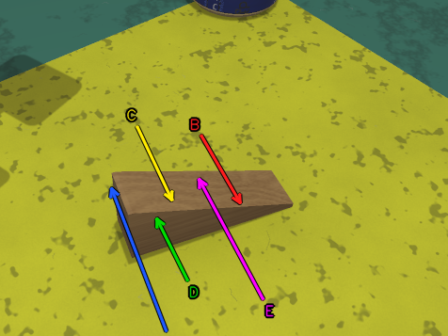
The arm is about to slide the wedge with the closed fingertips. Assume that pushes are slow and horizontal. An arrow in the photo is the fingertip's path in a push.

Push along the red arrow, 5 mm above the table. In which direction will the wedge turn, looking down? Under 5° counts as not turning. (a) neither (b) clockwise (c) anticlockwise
b
